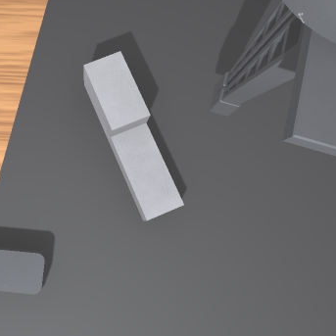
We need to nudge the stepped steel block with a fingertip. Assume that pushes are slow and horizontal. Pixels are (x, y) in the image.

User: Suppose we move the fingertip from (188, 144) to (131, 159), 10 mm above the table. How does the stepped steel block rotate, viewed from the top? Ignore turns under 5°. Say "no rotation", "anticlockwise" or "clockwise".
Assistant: clockwise
